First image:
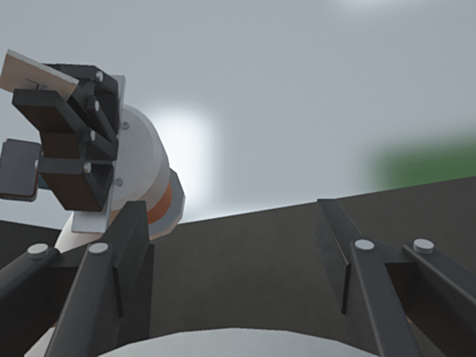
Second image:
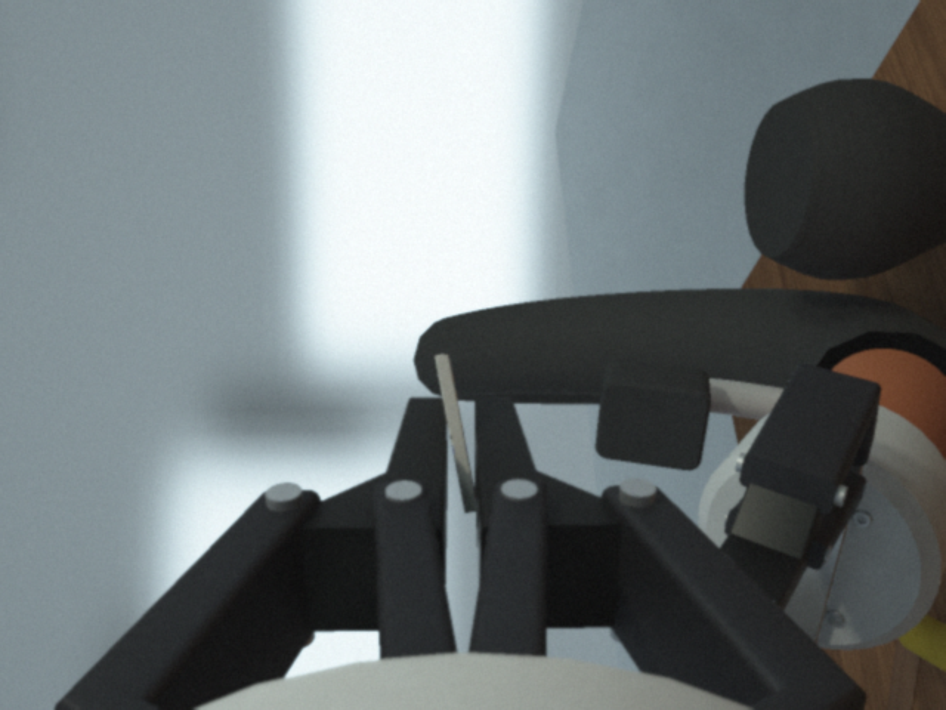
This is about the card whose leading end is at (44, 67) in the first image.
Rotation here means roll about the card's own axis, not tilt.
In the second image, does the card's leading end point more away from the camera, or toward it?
Away

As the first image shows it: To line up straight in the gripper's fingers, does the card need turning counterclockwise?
Yes

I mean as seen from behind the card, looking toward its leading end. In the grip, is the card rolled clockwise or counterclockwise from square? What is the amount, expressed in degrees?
Counterclockwise, 10°
